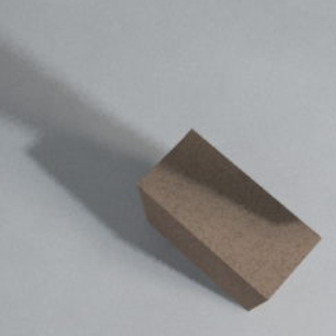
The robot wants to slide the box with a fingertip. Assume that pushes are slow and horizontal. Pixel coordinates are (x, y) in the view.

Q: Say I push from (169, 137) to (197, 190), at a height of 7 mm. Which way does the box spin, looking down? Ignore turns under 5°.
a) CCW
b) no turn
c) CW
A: b

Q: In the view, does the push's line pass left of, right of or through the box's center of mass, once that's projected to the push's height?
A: Through it

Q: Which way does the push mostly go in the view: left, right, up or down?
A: down
